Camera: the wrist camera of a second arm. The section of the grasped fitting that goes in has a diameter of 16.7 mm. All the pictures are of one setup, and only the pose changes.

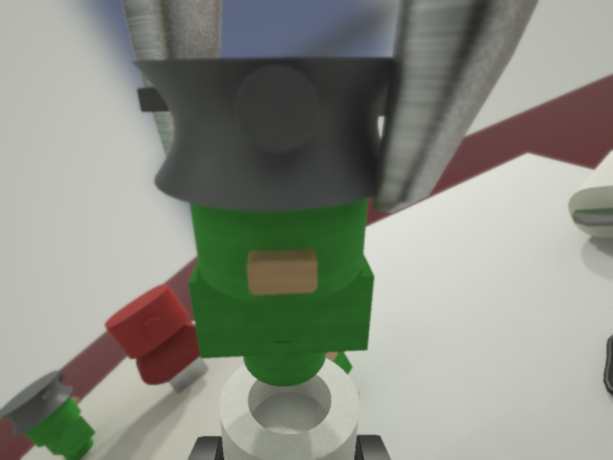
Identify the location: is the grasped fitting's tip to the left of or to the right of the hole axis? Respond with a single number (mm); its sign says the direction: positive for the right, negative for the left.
-1
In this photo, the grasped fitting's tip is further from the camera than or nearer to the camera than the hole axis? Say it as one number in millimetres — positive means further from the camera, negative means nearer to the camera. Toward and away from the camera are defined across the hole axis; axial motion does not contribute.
+2
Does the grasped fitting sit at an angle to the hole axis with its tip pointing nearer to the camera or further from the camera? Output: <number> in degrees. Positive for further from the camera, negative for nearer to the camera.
+3
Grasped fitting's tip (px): [284, 355]
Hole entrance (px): [289, 396]
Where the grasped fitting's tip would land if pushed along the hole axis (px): [284, 390]

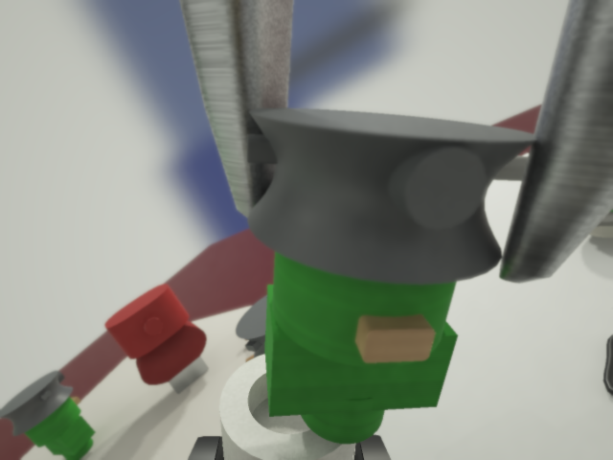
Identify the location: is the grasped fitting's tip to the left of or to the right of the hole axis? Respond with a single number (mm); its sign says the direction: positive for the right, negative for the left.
+10
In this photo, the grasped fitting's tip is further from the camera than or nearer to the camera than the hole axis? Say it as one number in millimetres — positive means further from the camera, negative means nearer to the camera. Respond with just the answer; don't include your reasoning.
-3
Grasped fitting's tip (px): [339, 406]
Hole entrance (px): [289, 396]
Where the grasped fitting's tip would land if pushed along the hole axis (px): [338, 414]

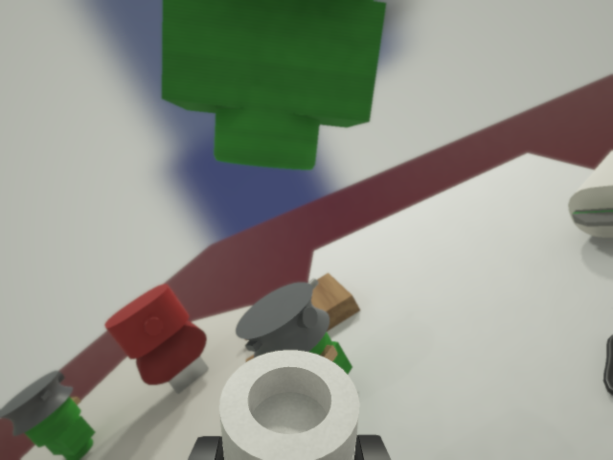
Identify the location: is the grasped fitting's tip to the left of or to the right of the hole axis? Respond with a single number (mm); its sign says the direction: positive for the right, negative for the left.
-4
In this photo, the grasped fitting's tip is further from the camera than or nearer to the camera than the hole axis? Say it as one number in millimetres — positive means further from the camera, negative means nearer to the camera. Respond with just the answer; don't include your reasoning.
+4
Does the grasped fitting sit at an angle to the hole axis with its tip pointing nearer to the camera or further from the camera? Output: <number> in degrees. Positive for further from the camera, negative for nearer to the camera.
-9
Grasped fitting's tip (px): [264, 164]
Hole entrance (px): [289, 396]
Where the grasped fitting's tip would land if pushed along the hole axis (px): [269, 384]

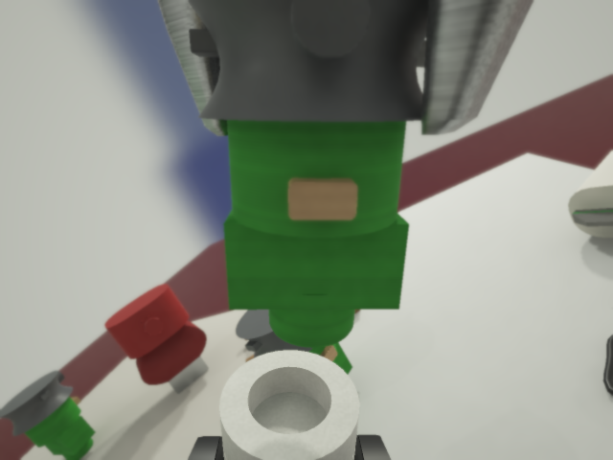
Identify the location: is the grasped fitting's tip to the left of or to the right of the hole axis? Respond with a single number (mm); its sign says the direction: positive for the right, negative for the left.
+4
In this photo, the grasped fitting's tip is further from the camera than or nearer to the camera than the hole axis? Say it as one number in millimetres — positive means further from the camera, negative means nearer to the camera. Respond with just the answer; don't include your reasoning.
+3
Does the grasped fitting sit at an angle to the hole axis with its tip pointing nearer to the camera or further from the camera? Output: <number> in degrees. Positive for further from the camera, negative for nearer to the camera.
-3
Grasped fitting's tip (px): [311, 322]
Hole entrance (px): [289, 396]
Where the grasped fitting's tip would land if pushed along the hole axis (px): [309, 386]

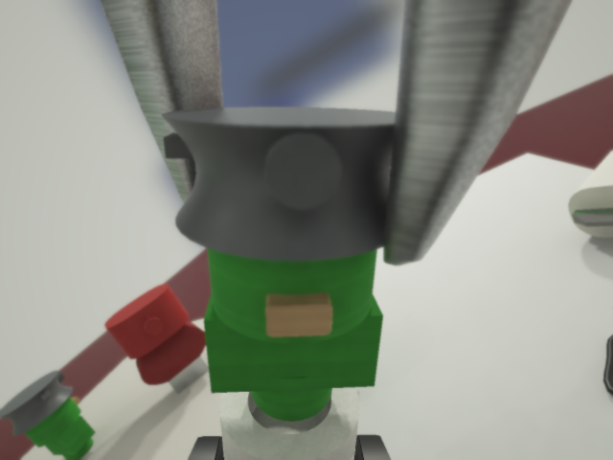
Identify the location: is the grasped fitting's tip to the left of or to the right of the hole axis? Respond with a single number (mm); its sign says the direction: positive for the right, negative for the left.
0
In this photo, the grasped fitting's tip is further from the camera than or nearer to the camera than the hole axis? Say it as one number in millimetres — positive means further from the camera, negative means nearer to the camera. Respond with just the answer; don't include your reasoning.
0
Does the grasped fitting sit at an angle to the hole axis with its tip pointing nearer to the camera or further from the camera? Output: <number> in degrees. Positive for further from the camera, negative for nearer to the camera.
0
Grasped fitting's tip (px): [291, 388]
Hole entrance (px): [289, 396]
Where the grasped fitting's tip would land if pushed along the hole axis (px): [291, 396]
